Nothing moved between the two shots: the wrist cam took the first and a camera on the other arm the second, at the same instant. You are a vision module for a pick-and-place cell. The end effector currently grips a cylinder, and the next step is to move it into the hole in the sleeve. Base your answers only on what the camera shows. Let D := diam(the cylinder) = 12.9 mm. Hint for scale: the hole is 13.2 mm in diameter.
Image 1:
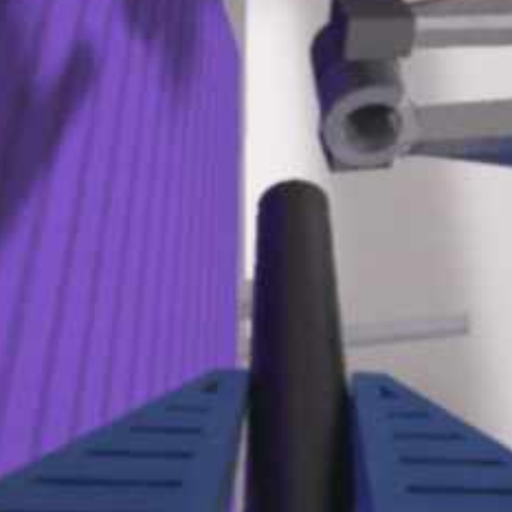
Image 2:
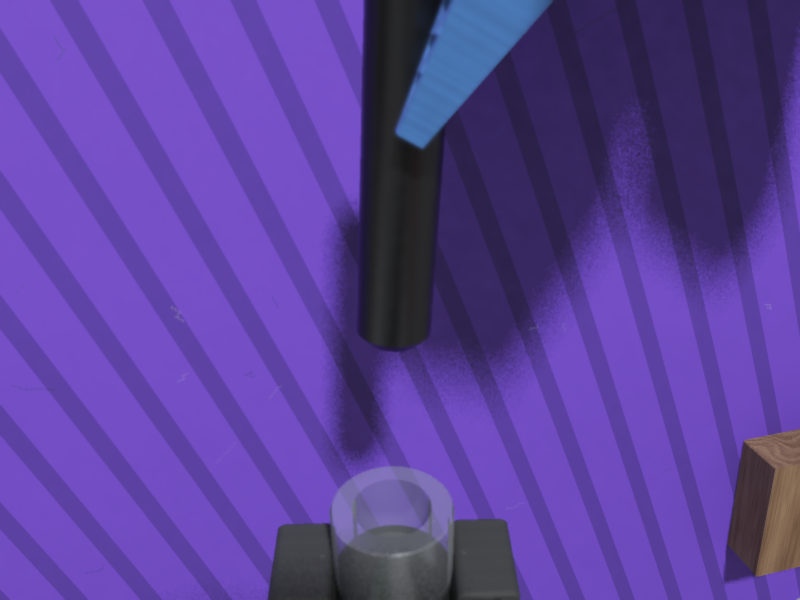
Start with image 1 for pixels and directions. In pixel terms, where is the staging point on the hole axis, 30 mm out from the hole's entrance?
(401, 237)
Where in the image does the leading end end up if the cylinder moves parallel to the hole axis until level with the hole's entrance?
(285, 125)
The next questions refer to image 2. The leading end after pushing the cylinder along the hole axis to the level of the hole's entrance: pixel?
(395, 437)
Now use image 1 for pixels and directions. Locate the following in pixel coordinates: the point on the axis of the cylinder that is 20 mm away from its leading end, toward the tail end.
(295, 289)
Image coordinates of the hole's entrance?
(371, 128)
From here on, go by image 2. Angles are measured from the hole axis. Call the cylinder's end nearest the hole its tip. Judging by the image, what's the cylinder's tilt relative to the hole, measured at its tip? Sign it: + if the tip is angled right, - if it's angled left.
-3°
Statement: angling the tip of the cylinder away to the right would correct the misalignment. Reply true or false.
true
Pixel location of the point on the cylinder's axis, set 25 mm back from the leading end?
(399, 200)
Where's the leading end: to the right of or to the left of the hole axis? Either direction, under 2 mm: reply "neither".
neither
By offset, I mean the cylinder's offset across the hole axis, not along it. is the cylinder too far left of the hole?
no
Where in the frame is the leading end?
(393, 339)
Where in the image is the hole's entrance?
(391, 506)
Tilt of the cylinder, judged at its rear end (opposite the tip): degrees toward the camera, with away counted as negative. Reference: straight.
-3°
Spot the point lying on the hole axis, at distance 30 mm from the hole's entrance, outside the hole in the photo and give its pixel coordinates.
(387, 353)
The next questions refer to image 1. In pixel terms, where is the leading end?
(292, 200)
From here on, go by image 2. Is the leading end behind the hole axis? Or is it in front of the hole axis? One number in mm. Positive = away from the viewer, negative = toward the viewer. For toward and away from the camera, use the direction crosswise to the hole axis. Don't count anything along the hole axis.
17.9
